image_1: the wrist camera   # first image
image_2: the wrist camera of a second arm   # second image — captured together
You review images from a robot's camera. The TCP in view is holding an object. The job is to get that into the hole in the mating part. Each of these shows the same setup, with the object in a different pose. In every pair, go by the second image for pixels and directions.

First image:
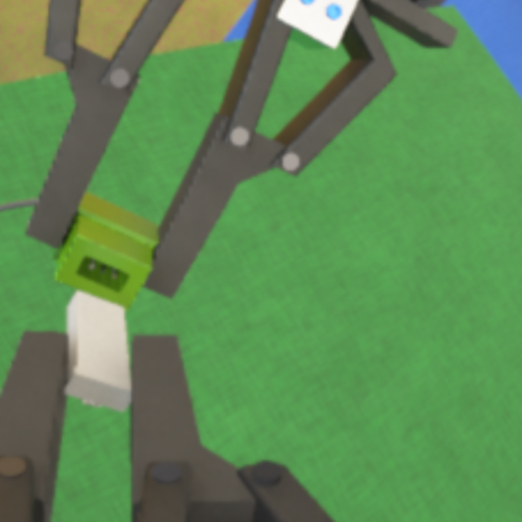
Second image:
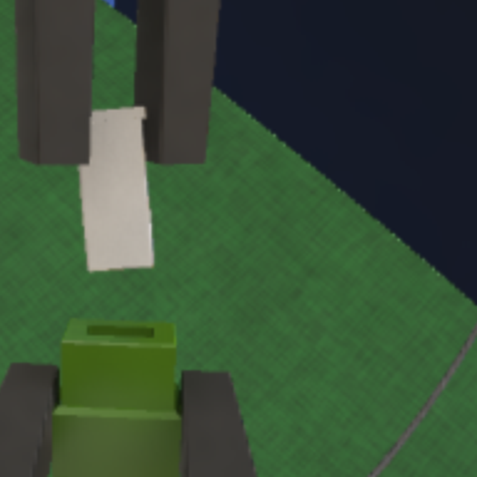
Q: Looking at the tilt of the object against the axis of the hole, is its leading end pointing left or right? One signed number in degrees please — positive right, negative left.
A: 7
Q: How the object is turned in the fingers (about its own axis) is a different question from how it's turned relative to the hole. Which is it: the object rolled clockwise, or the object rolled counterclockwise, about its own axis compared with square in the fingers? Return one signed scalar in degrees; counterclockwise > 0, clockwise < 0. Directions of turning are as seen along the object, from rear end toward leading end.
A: -26
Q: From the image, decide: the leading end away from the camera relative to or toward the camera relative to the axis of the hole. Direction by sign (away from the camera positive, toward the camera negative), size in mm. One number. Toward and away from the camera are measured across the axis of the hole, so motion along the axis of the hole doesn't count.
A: 3.3

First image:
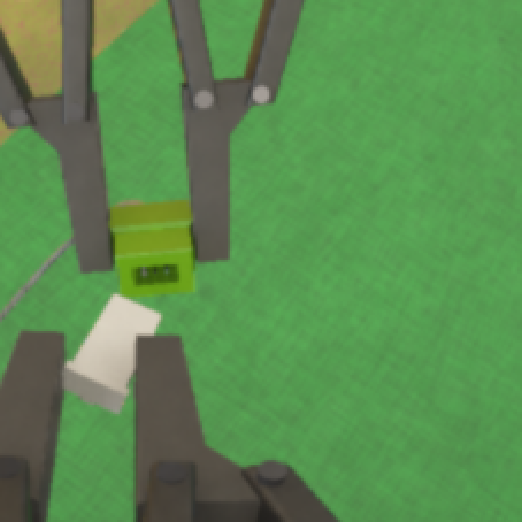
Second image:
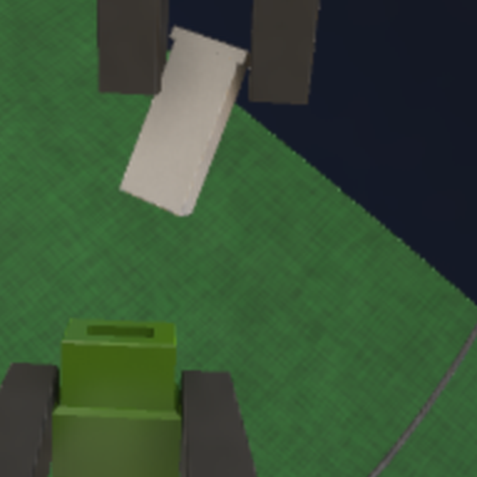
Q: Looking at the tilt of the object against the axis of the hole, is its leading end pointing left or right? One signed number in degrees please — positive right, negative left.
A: -18
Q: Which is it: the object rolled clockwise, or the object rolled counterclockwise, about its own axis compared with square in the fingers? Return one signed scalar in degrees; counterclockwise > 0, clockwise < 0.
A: -16
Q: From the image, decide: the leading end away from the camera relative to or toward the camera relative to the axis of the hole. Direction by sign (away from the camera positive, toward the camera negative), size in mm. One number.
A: -6.0

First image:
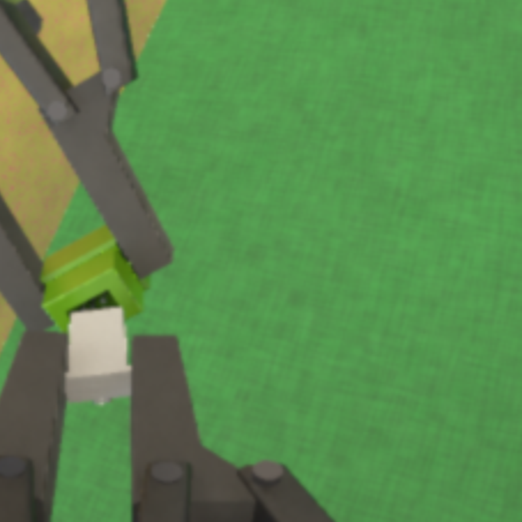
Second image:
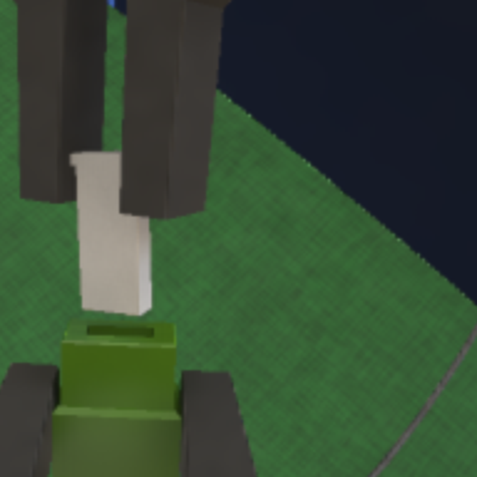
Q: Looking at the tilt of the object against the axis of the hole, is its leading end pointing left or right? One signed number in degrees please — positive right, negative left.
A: 4
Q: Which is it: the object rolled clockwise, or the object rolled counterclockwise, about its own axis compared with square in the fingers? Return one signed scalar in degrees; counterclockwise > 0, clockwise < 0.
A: 9
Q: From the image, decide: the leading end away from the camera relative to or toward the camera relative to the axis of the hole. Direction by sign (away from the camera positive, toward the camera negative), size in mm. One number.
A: 1.4

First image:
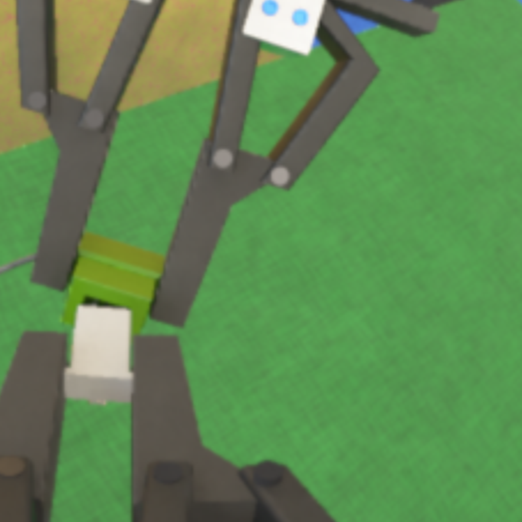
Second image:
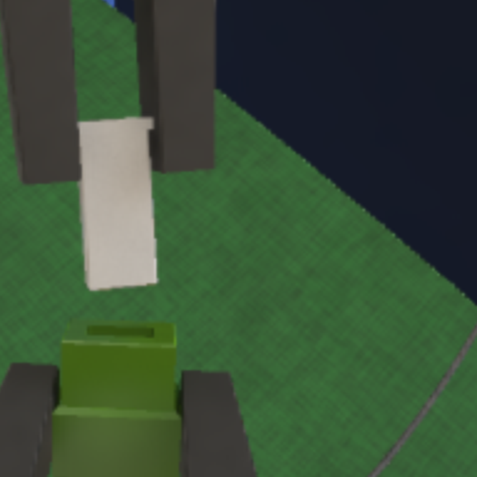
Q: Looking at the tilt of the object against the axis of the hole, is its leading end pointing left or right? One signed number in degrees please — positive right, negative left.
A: 6
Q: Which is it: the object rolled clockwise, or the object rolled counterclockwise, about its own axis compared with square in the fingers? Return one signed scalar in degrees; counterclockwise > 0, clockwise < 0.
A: -3
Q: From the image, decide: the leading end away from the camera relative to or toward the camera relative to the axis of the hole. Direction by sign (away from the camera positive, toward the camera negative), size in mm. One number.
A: -3.5
